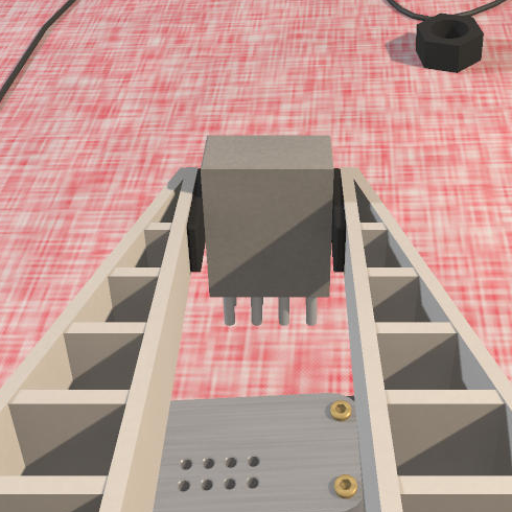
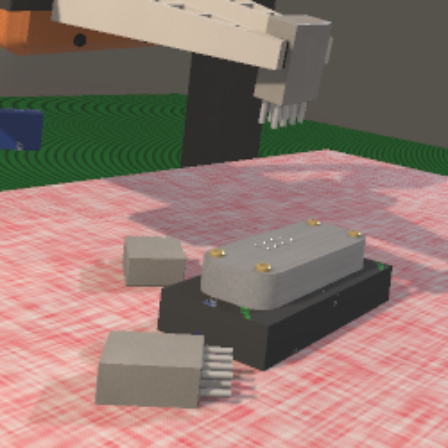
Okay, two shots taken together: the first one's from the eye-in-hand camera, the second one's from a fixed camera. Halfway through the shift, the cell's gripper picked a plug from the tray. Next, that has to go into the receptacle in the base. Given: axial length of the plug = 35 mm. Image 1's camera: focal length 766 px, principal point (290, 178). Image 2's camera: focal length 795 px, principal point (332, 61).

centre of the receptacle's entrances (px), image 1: (219, 472)
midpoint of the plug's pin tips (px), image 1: (270, 313)
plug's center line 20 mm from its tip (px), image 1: (269, 226)
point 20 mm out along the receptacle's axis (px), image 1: (205, 422)
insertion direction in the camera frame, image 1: [0.08, 0.76, 0.64]
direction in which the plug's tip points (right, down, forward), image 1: [0.00, 0.85, 0.52]
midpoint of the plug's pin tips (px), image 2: (281, 122)
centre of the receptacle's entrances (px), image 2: (276, 242)
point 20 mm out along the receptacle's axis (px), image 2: (282, 187)
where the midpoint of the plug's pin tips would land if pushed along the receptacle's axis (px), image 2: (266, 256)
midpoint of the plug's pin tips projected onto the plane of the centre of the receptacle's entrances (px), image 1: (289, 442)
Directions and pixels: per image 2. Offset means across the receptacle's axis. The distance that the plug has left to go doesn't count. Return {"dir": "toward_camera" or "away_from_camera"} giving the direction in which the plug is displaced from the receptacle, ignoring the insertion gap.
{"dir": "toward_camera"}
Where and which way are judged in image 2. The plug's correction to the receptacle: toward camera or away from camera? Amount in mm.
Away from camera, 16.8 mm.
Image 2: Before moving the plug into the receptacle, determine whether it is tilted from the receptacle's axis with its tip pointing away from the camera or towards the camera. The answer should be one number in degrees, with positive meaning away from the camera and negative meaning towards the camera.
8
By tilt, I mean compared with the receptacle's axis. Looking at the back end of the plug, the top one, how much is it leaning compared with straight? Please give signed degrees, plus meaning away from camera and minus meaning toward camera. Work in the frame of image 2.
-8°
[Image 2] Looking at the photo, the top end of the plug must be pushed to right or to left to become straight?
left
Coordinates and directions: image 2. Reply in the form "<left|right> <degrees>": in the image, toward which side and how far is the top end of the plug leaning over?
right 5
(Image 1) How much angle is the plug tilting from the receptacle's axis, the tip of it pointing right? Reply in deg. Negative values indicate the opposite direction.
-6
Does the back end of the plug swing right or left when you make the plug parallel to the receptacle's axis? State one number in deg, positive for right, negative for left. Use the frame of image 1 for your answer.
-6
